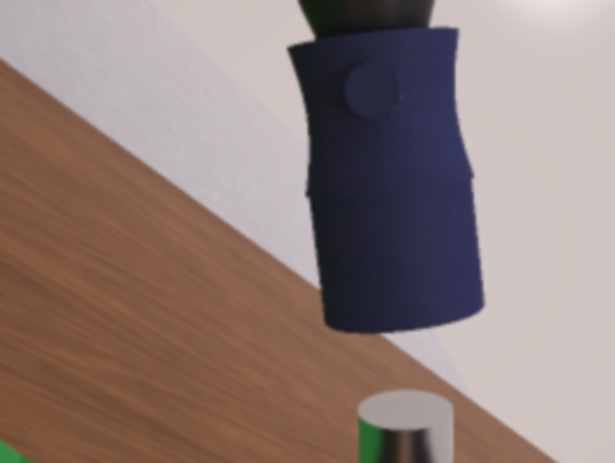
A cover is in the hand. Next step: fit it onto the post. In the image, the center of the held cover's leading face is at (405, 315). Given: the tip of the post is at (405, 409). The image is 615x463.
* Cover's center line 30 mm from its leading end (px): (369, 9)
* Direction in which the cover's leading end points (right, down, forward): [0.11, 0.99, 0.13]
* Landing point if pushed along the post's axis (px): (405, 408)
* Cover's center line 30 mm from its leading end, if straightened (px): (404, 5)
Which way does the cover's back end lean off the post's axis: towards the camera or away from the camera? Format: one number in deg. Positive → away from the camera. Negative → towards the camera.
8
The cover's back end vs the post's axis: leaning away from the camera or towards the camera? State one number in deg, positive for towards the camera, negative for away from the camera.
-8
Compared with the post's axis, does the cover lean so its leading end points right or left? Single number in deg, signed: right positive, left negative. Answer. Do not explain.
6
